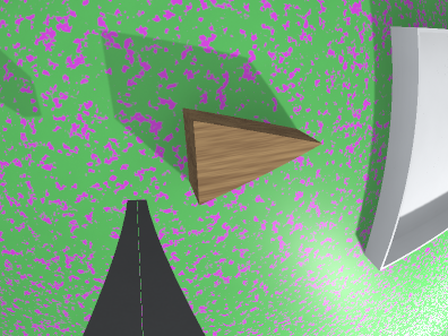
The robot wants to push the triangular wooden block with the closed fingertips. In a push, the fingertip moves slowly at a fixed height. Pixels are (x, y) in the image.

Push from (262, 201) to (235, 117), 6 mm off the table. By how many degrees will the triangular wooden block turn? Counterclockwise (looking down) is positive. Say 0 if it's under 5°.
56
